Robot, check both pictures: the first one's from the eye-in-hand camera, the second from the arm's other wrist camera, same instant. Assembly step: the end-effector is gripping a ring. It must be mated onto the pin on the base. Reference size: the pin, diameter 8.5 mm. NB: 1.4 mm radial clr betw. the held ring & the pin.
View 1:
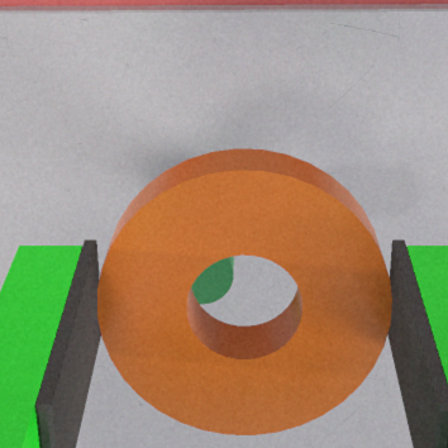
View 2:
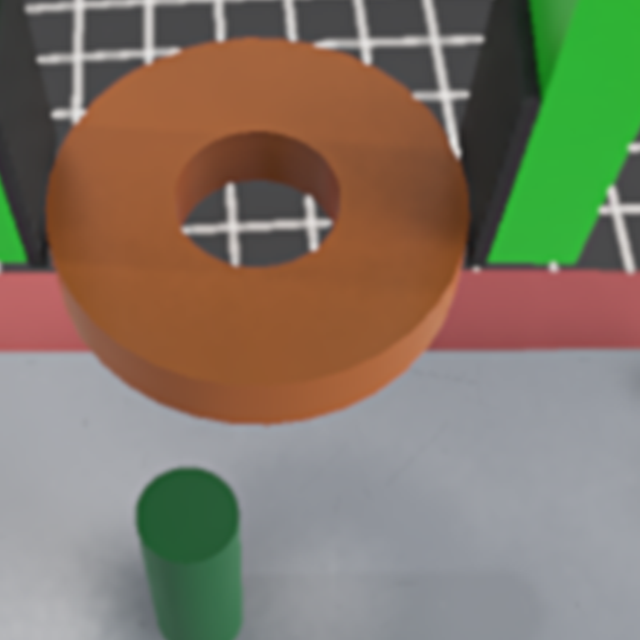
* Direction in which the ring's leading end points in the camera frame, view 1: [0.00, -0.24, 0.97]
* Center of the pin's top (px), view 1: (201, 275)
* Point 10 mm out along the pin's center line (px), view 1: (197, 317)
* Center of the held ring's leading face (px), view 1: (244, 277)
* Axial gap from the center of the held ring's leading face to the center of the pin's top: 21.5 mm
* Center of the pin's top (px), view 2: (187, 514)
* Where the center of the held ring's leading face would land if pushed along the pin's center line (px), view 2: (257, 385)
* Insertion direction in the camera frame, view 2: [-0.01, 0.51, 0.86]
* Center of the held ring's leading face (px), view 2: (257, 245)
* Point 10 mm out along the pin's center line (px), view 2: (180, 463)
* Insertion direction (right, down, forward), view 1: [0.00, -0.24, 0.97]
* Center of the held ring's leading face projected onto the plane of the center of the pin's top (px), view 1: (244, 192)
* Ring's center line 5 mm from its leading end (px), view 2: (257, 204)
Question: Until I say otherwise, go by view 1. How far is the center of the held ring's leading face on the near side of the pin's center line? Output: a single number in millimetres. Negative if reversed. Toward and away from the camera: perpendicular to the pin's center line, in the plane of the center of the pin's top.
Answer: 11.9
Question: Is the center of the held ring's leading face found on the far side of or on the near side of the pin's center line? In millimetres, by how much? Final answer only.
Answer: Near side, 11.9 mm
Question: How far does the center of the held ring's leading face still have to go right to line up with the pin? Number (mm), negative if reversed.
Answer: -5.0
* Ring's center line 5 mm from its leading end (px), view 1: (244, 303)
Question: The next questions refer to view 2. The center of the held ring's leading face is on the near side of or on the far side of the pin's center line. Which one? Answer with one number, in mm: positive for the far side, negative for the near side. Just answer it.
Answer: 11.3
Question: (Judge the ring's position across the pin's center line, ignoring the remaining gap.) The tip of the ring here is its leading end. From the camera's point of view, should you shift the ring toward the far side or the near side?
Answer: The near side
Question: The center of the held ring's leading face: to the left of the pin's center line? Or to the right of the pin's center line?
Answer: Right
